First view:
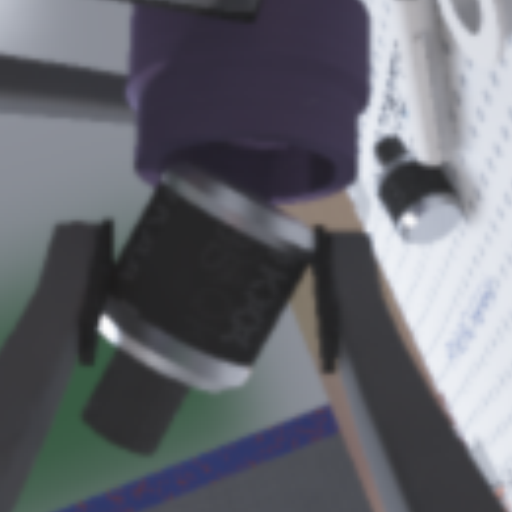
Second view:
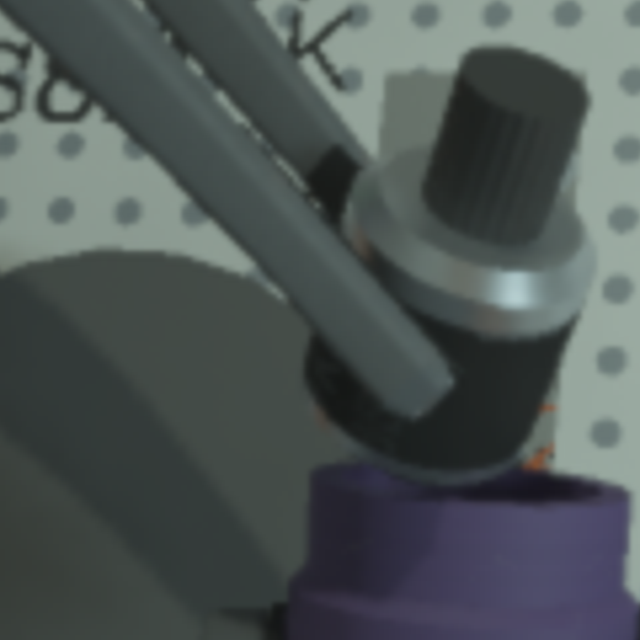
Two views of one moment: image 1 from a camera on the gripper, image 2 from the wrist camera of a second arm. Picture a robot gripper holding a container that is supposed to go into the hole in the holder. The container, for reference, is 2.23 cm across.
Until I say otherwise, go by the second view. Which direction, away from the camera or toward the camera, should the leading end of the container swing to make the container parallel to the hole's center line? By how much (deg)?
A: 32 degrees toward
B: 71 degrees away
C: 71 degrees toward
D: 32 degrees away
A

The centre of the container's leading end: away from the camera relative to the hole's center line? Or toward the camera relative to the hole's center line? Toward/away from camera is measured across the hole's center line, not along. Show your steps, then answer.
The second view: leading end at [410, 419], hole at [471, 481]
The first view: leading end at [250, 195], hole at [246, 172]
Let g be the gap along the axis, d the offset away from the second view's camera, and s the offset to the right in the second view
s ≈ -6.1 mm
In the second view it looks 5.5 mm out along the axis: 0.99 g + 0.13 d = 5.5
In the first view it looks 0.5 mm across the axis (right is positive): 0.98 d + 0.22 s = 0.5
Solving: g = 5.3 mm, d = 1.9 mm
Answer: Away

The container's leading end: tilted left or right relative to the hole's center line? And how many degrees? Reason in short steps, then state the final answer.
Leading end at [410, 419]
30 mm back along its center line: [504, 145]
If it were straight, that would be at [431, 88]
The difference has a component of 76.1 px right
At about 11.51 px/mm, that's 76.1 / 11.51 = 6.6 mm
Its tail end leans asin(6.6 / 30) = 13° that way, so its leading end points left
Answer: Left, 13 degrees

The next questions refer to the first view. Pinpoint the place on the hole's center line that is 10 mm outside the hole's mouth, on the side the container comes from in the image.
[244, 243]

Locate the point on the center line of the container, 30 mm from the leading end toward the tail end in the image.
[139, 394]

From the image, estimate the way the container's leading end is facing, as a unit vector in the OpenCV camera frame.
[0.49, -0.87, -0.09]

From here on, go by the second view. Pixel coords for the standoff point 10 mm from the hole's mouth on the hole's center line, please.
[479, 375]

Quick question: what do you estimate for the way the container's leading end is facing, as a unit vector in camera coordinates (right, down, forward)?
[-0.28, 0.67, 0.68]

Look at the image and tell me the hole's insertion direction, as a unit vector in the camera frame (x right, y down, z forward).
[-0.07, 0.97, 0.22]

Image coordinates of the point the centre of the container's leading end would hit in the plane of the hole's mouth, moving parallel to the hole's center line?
[407, 474]

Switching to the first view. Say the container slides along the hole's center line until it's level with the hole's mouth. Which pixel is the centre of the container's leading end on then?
[251, 156]

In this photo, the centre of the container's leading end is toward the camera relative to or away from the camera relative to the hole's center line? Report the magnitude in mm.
Toward, 6.4 mm

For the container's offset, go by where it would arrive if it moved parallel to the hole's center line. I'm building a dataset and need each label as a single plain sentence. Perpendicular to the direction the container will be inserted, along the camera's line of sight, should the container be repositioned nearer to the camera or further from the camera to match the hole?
It should be repositioned further from the camera.

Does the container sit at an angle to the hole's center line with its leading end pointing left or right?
Right
